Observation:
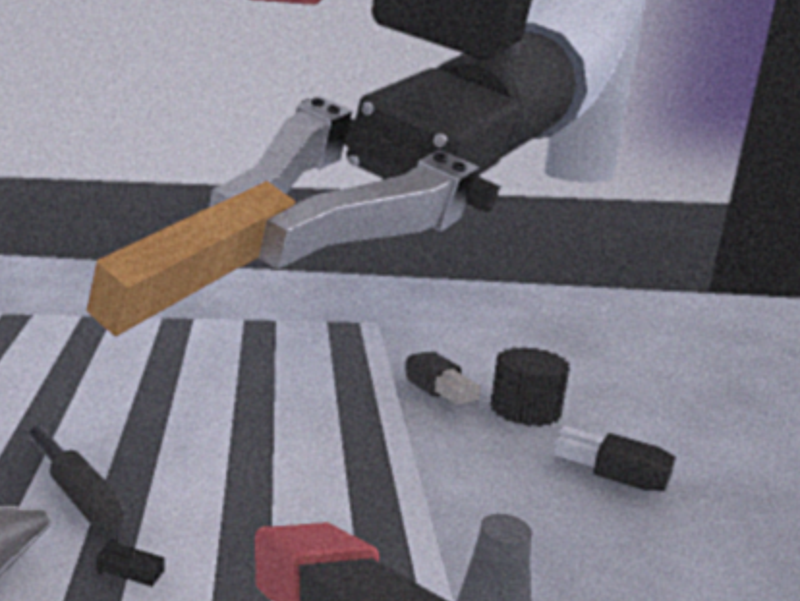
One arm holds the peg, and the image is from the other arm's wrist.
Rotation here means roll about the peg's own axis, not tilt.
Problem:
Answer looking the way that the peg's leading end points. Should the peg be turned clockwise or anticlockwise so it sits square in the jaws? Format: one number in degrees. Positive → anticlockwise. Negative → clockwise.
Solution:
-9
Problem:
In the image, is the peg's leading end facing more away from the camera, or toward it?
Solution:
toward
